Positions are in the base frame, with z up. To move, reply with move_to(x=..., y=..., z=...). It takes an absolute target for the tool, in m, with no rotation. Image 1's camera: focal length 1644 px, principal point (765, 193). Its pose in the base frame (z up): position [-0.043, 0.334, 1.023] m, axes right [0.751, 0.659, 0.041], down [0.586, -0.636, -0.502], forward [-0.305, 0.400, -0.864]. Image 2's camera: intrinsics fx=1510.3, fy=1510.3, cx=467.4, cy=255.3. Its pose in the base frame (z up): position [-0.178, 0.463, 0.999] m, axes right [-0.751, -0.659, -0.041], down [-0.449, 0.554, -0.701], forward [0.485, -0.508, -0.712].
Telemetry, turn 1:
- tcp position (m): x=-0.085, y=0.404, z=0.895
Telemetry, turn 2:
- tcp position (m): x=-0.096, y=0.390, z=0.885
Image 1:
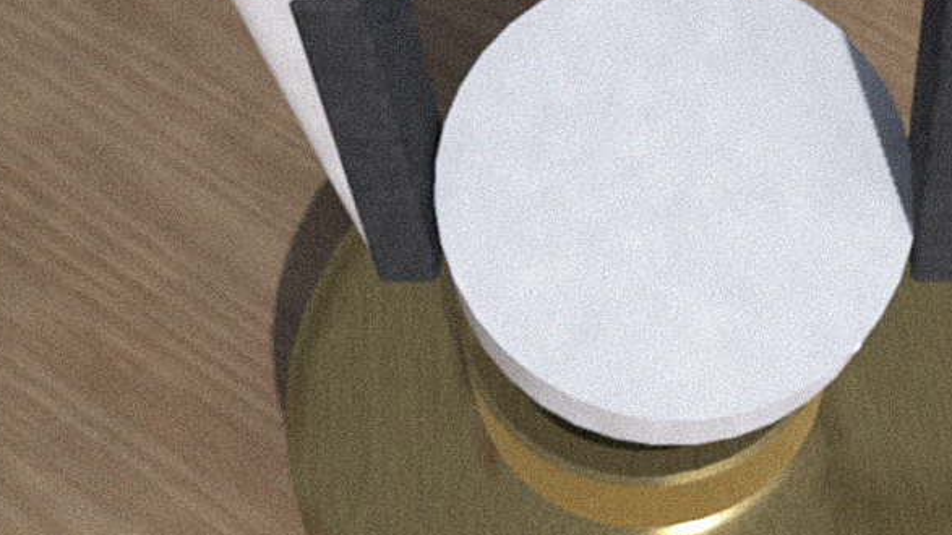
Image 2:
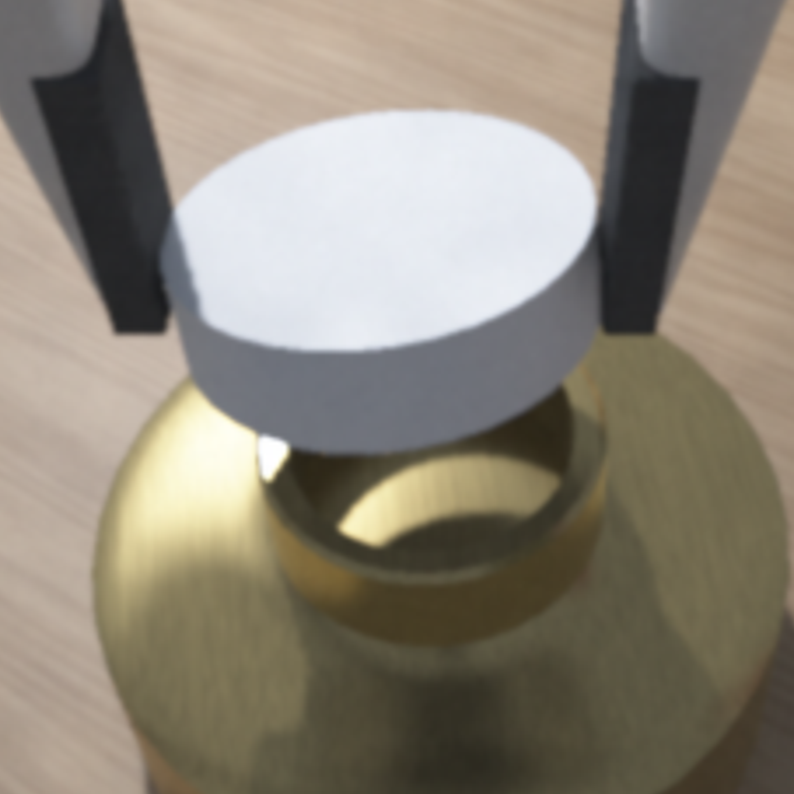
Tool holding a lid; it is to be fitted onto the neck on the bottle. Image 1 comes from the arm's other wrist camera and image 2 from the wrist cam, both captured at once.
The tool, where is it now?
x=-0.096, y=0.390, z=0.885

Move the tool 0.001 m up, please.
move_to(x=-0.096, y=0.390, z=0.886)

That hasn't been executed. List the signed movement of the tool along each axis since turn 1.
x=-0.011, y=-0.014, z=-0.010

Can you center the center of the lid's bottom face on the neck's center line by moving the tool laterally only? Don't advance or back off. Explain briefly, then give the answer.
Now at x=-0.096, y=0.390, z=0.885
Move by x=-0.002, y=-0.002, z=0.000
x: -0.096 - 0.002 = -0.098
y: 0.390 - 0.002 = 0.388
z: 0.885 + 0.000 = 0.885
So: move_to(x=-0.098, y=0.388, z=0.885)
